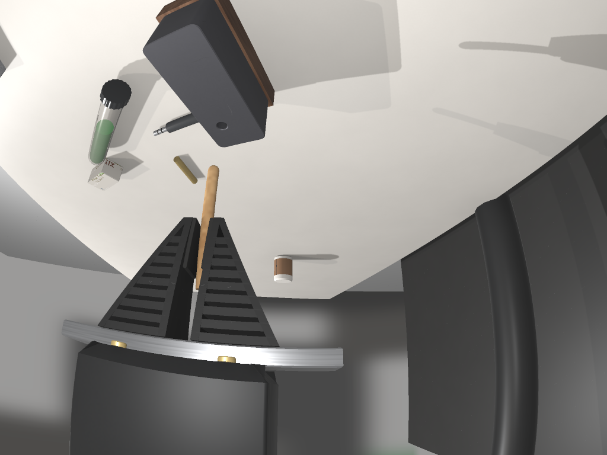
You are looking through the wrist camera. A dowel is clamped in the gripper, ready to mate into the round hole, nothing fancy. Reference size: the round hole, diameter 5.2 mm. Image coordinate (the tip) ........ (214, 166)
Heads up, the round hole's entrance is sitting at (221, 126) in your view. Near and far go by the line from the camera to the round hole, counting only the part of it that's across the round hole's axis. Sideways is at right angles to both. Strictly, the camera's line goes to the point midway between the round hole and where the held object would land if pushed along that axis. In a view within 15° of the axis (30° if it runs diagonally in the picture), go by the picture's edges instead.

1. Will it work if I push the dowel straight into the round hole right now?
Yes. It's lined up and straight, so push it straight in.
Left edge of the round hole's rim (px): (216, 125)
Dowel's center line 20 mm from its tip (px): (208, 207)
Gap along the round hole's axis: 23.2 mm
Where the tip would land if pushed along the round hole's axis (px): (222, 126)
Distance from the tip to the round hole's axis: 0.0 mm
